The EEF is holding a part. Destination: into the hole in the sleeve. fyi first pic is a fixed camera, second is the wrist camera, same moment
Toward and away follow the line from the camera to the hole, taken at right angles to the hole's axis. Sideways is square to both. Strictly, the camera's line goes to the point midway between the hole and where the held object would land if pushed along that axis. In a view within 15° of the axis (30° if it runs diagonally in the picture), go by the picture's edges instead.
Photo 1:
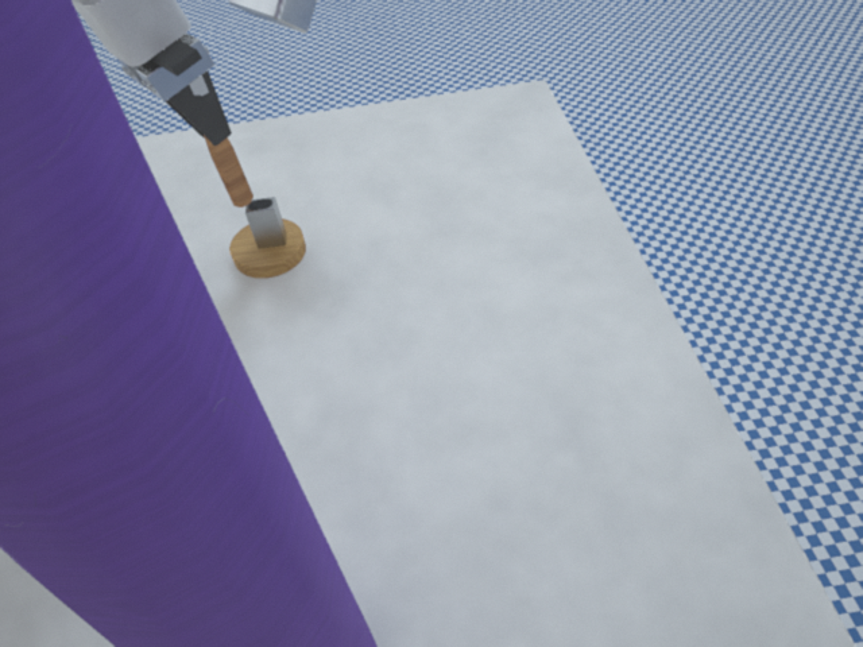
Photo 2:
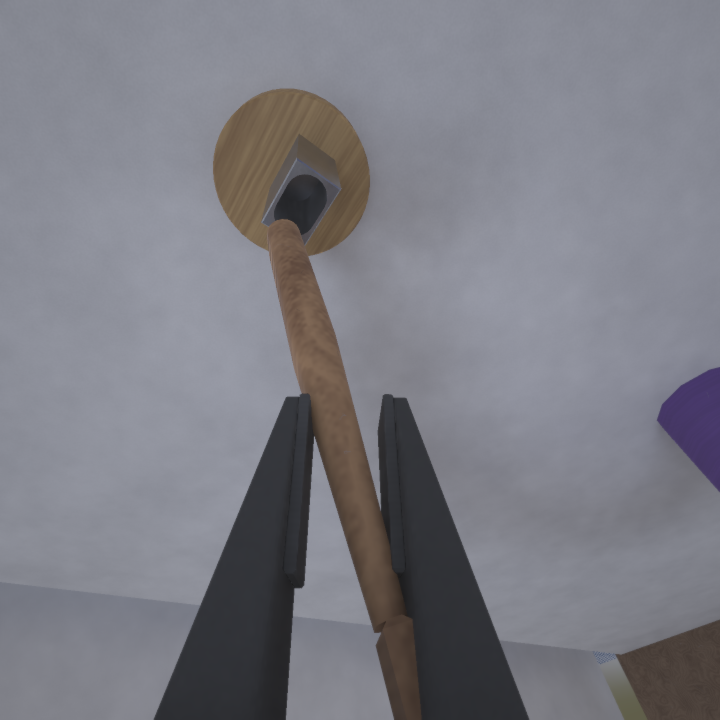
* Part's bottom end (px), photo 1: (244, 203)
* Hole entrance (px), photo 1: (260, 204)
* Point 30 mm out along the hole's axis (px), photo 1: (249, 171)
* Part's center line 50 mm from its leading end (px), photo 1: (223, 156)
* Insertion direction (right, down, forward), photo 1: [0.07, 0.65, 0.76]
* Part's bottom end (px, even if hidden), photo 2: (282, 239)
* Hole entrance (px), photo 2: (300, 206)
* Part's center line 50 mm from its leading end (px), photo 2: (312, 345)
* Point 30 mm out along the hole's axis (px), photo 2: (298, 246)
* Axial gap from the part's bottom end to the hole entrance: 3.2 mm
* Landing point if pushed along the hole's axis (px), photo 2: (283, 235)
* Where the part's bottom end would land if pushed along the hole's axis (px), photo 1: (245, 206)
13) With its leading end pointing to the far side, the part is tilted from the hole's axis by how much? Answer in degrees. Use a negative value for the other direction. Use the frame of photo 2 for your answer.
-5
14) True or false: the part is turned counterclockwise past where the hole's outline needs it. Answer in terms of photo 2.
True
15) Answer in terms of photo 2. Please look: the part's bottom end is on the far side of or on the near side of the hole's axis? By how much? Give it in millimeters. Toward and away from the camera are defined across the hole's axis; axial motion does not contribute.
Far side, 9.9 mm
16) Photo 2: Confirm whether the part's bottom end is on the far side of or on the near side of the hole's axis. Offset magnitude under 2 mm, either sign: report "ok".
Far side
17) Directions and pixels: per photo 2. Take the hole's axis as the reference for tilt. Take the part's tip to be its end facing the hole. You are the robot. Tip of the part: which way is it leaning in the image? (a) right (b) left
b
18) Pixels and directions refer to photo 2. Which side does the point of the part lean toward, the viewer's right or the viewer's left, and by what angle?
The viewer's left, 11°
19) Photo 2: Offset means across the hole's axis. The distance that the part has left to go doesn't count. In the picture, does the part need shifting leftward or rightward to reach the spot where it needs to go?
It needs shifting rightward.
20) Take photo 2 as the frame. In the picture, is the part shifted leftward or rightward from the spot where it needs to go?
It's shifted leftward.
